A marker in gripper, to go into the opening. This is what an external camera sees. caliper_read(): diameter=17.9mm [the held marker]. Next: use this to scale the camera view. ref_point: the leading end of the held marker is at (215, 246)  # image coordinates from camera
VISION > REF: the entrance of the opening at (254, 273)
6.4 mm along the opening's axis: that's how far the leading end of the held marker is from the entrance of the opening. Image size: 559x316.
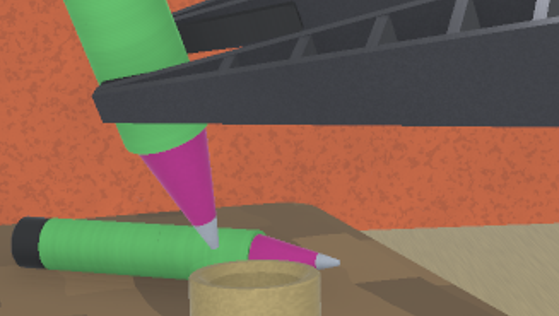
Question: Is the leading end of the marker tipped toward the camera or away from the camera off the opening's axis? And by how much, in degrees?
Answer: away, 18 deg
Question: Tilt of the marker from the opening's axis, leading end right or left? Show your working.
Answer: Leading end at (215, 246)
50 mm back along its center line: (128, 32)
If it were straight, that would be at (206, 1)
The difference has a component of 76.7 px left
At about 5.16 px/mm, that's 76.7 / 5.16 = 14.9 mm
Its top leans asin(14.9 / 50) = 17° that way, so its leading end points right
Final answer: right
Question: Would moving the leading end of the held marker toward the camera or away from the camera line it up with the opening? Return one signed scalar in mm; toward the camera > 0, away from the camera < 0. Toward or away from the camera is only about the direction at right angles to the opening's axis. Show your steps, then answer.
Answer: Leading end at (215, 246), opening at (254, 273)
Gap along the axis ≈ 6.4 mm
Pushed straight in, it lands at (216, 277)
Its miss has a component of 2.5 px toward the camera
Scale that way ≈ 1.12 px/mm
Offset = 2.5 / 1.12 = 2.2 mm
Final answer: -2.2
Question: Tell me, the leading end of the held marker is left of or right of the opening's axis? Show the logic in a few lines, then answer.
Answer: Leading end at (215, 246), opening at (254, 273)
Gap along the axis ≈ 6.4 mm
Pushed straight in, it lands at (216, 277)
Its miss has a component of 38.5 px left
Scale that way ≈ 4.88 px/mm
Offset = 38.5 / 4.88 = 7.9 mm
Final answer: left
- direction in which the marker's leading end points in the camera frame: [0.30, 0.85, 0.44]
